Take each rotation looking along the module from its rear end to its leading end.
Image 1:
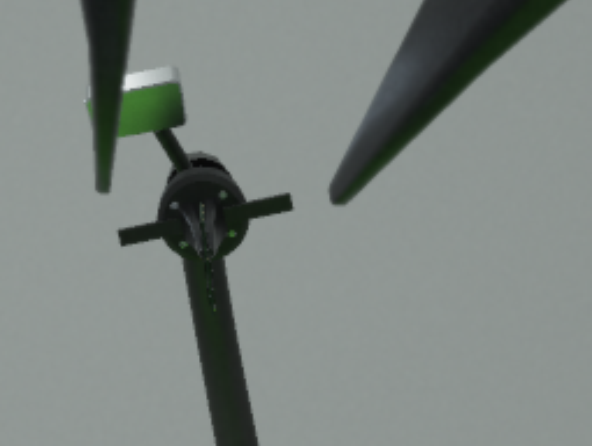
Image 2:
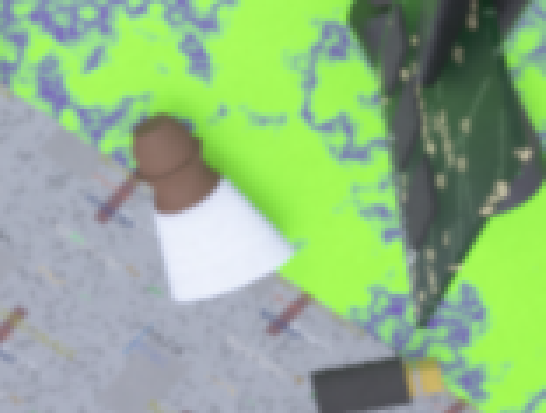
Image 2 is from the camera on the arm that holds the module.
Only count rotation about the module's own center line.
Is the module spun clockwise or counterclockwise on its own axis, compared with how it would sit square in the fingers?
Counterclockwise
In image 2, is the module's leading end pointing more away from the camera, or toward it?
Away
